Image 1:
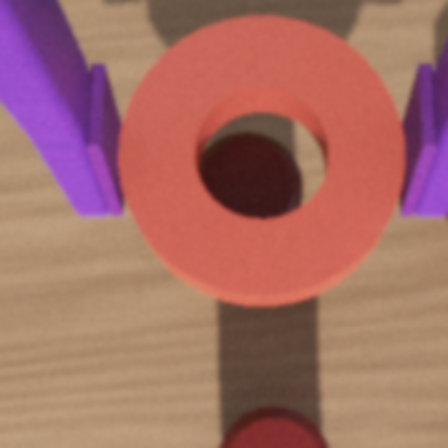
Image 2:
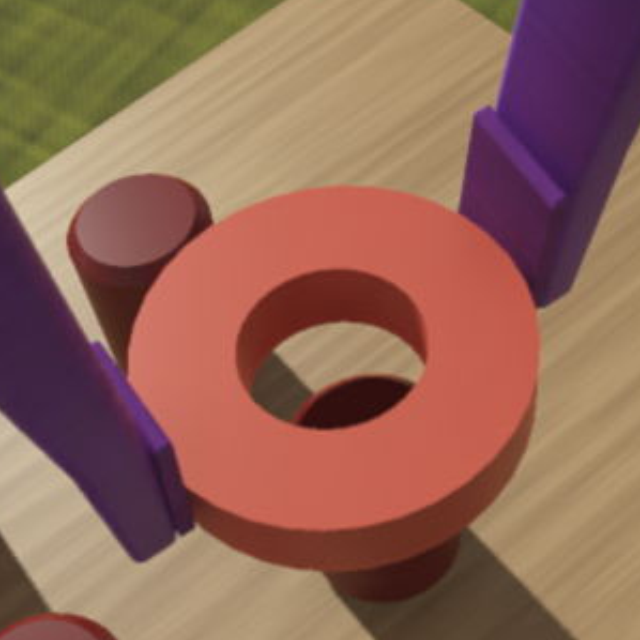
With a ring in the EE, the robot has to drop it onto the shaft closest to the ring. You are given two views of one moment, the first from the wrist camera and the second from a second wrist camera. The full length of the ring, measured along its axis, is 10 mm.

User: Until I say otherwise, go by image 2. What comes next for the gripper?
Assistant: Swing the ring's top 3° away from the camera, pivoting on its leading end. Move the ring 2 mm right and 1 mm away from the camera. Then slide it straight on.

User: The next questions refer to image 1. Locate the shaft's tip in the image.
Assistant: (246, 186)

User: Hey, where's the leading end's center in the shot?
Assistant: (261, 172)

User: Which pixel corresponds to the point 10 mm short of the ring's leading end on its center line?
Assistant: (261, 153)

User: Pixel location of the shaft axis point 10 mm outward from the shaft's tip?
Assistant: (245, 172)

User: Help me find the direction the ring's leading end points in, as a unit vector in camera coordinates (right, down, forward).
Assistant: [0.00, 0.12, 0.99]

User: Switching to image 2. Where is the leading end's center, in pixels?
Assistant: (339, 397)

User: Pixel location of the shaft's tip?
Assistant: (366, 432)

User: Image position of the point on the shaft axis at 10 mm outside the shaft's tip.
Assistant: (357, 383)

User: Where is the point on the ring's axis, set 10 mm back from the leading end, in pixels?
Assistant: (331, 347)

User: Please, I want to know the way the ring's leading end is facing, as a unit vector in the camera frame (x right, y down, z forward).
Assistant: [0.10, 0.42, 0.90]

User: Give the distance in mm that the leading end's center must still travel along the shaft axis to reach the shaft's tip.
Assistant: 10 mm

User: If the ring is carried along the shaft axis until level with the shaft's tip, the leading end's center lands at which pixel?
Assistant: (349, 444)

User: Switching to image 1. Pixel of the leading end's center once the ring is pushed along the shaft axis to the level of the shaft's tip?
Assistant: (261, 185)

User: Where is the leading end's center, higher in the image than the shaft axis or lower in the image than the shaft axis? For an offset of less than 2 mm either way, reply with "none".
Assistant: none
